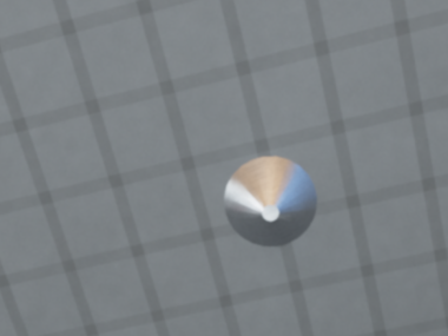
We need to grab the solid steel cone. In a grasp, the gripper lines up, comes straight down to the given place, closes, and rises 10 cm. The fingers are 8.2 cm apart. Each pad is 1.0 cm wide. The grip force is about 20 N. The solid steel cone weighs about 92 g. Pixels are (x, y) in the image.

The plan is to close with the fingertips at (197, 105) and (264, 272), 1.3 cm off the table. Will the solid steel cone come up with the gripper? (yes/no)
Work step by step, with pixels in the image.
Way in: clear.
The fingers overlap it by 0.1 cm from their tips.
They only catch its edge, so the first finger pushes it aside.
Answer: no
